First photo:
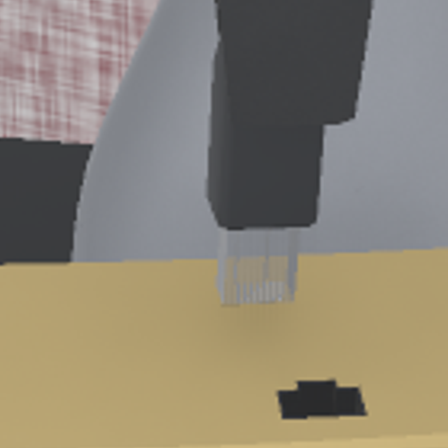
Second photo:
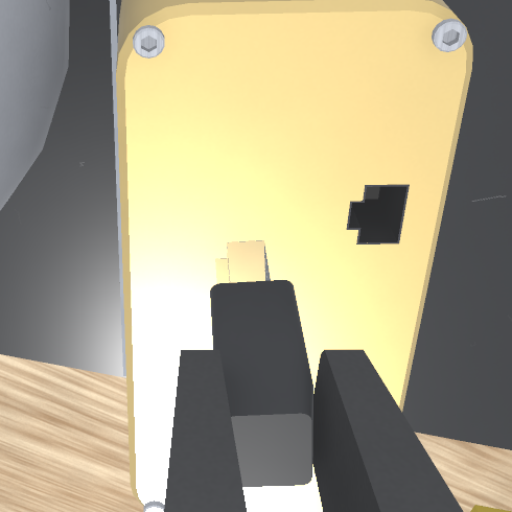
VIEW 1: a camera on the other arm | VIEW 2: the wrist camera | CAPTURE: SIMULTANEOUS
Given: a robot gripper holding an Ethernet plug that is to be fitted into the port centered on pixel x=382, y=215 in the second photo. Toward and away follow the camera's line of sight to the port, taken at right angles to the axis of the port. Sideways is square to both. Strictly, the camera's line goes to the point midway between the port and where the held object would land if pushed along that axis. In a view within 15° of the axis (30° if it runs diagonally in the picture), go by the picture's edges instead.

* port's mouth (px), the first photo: [321, 402]
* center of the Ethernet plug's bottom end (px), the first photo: [254, 294]
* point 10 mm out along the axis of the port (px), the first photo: [324, 347]
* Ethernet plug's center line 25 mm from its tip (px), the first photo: [264, 153]
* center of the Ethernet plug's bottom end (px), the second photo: [246, 267]
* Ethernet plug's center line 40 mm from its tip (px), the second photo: [266, 428]
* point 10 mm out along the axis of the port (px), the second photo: [396, 247]
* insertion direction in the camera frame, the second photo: [0.02, -0.53, 0.85]
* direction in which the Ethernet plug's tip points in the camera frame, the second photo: [0.06, -0.50, 0.87]
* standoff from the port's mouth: 5 mm
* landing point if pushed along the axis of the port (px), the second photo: [243, 251]
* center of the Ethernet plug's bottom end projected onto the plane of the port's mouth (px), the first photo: [254, 320]
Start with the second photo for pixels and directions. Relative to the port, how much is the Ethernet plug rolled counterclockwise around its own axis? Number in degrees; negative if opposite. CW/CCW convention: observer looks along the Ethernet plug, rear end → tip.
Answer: 5
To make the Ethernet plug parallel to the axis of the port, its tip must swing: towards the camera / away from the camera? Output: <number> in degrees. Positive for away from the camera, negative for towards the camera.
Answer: -3
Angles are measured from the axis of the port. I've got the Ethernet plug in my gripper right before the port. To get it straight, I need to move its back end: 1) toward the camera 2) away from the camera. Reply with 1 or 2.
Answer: 2
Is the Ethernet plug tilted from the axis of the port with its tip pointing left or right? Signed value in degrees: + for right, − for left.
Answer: 1
